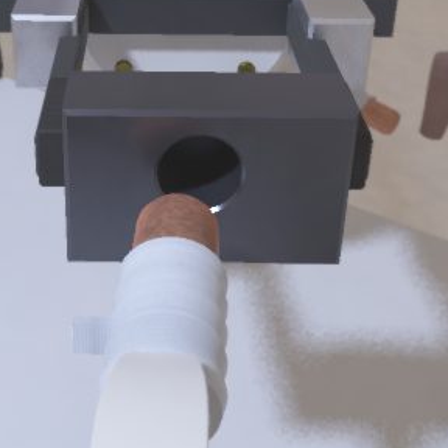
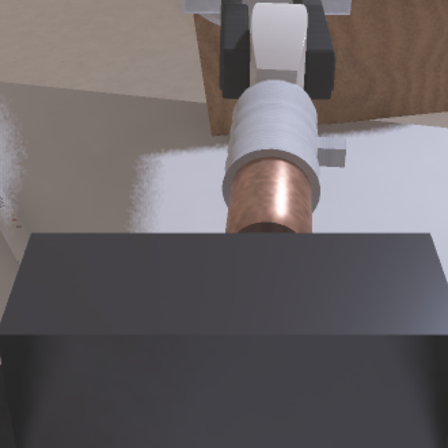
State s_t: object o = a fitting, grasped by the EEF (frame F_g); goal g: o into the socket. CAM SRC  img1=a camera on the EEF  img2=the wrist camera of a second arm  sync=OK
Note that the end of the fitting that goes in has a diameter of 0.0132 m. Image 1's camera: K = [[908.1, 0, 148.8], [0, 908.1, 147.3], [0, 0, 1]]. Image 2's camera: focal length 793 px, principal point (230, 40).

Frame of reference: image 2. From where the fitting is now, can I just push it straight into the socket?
No. Tilt the fitting's tail end 4 degrees to the left, pivoting on its tip. Move the fitting 3.9 mm to the left and 2.5 mm toward the viewer. Then guide it straight in.
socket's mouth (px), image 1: (199, 175)
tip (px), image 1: (177, 223)
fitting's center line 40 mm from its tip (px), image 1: (161, 404)
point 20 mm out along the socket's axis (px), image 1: (206, 240)
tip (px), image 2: (267, 253)
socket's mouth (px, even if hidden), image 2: (241, 300)
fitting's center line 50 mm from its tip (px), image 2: (276, 90)
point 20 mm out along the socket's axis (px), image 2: (239, 205)
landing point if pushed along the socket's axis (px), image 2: (271, 314)
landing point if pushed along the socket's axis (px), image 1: (176, 186)
